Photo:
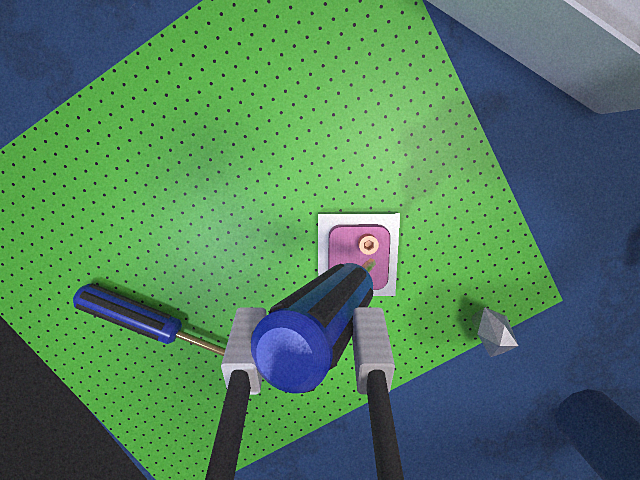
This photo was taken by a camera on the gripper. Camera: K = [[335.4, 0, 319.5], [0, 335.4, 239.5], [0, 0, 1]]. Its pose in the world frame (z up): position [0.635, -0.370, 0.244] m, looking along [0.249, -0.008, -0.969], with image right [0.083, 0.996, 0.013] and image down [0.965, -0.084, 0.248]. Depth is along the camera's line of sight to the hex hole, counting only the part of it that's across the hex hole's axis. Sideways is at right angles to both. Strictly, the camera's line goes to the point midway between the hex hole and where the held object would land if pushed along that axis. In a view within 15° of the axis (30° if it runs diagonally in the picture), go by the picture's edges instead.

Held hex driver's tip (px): [371, 262]
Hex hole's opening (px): [368, 245]
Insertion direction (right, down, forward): [-0.01, -0.25, 0.97]
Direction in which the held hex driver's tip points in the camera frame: [0.29, -0.09, 0.95]
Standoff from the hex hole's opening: 24 mm
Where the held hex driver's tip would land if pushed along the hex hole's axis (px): [365, 251]
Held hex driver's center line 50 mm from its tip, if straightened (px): [388, 296]

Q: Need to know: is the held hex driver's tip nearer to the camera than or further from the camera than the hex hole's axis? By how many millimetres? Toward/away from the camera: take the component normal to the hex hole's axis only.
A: Further, 3 mm

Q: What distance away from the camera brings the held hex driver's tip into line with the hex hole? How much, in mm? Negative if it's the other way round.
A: -3

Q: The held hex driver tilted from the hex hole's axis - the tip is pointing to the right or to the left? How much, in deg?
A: Right, 11 degrees

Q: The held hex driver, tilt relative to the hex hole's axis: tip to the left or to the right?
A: Right

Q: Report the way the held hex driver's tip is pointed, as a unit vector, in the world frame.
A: [0.18, 0.29, -0.94]

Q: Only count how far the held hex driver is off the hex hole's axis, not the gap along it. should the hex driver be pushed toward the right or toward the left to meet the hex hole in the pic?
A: toward the right

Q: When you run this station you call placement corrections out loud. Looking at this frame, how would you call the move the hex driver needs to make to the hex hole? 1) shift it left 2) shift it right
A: 2

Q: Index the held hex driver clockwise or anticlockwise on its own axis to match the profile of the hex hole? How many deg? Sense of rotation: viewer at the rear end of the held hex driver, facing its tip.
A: Hard to tell from this view: somewhere between 38 degrees clockwise and 9 degrees clockwise. I'd look again from closer, or from another side.

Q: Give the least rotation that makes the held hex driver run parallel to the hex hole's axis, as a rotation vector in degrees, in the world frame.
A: [-17, 10, 0]

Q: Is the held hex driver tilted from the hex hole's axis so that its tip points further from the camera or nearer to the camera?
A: Further

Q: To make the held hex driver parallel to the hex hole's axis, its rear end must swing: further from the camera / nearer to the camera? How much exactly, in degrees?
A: Further, 17 degrees
